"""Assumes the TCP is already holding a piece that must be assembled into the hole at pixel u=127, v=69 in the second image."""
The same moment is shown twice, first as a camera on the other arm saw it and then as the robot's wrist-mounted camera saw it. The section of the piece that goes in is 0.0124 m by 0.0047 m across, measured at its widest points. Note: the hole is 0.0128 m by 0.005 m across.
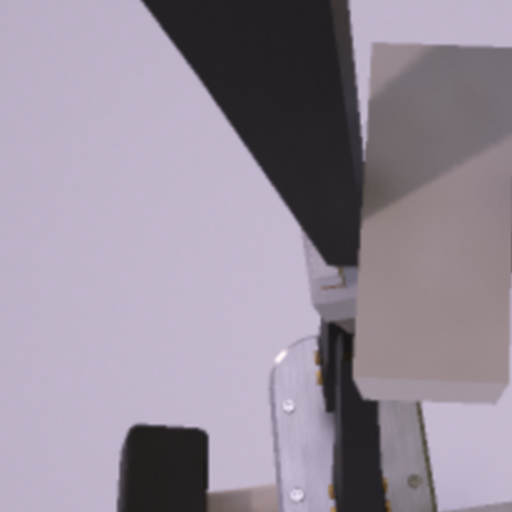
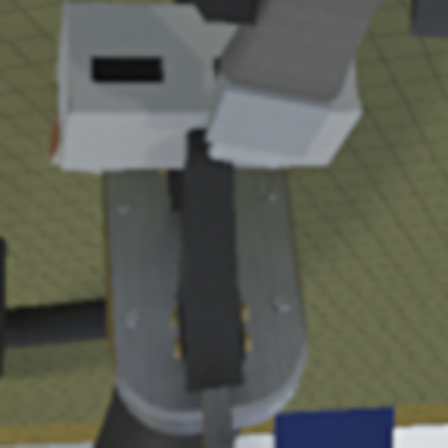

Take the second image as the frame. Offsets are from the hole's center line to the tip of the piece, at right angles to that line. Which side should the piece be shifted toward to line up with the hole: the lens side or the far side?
the far side

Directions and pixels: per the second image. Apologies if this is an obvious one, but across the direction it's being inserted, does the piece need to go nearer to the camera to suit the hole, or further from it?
further

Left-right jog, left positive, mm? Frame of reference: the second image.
24.8 mm

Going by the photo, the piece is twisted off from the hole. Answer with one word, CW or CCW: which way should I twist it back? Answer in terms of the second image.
CCW

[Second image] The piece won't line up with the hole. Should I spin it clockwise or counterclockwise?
Spin it 12° counterclockwise.

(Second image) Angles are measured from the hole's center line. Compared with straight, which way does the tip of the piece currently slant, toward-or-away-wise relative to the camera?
Toward the camera

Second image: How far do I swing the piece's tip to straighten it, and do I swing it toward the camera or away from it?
3°, away from the camera

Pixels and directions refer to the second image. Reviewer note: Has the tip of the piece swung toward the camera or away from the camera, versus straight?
The tip has swung 3° toward the camera.
